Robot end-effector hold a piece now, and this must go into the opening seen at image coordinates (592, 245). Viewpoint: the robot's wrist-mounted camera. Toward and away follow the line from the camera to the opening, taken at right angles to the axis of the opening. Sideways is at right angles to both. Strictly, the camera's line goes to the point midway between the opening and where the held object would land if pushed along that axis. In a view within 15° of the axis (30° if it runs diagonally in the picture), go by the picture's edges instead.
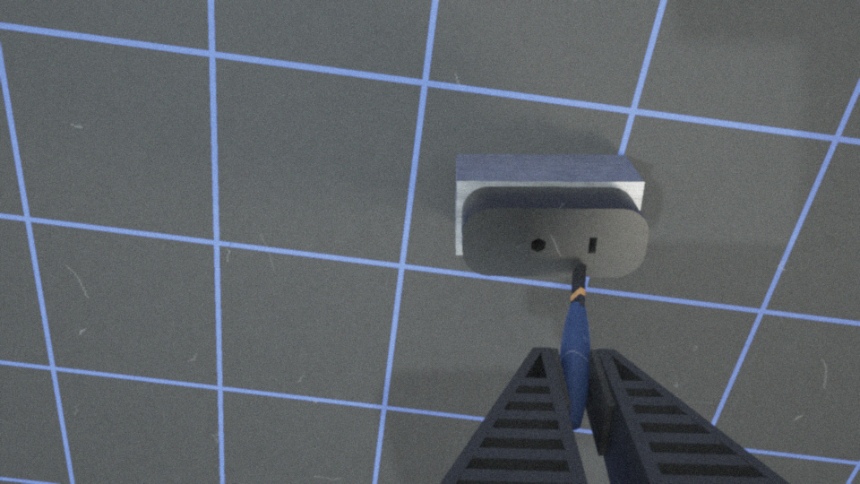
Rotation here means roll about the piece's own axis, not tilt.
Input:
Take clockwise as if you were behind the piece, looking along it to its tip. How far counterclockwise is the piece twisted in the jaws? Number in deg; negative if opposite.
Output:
-25.2
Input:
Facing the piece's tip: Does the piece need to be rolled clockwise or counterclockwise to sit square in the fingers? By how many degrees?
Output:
clockwise, 25.2°
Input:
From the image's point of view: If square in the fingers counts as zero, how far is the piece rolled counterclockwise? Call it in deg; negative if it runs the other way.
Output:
-25.2
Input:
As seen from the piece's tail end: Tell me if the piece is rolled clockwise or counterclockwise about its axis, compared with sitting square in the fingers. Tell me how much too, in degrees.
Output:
clockwise, 25.2°
